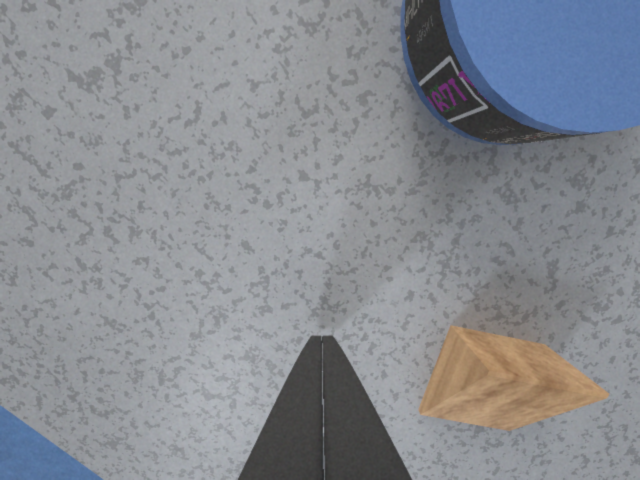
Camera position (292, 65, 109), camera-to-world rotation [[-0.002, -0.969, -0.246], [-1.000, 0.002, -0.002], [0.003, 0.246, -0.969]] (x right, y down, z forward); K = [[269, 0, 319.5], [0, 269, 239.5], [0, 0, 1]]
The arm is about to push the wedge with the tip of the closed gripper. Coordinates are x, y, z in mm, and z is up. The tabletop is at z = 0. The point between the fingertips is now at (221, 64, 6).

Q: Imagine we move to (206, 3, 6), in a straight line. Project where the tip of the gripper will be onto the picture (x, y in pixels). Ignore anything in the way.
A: (457, 369)

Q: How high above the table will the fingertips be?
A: 6 mm

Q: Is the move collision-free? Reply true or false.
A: false

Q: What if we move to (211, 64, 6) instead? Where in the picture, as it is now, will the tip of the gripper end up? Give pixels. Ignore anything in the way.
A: (321, 359)

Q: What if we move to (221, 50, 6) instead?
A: (353, 341)

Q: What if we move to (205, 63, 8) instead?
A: (325, 375)
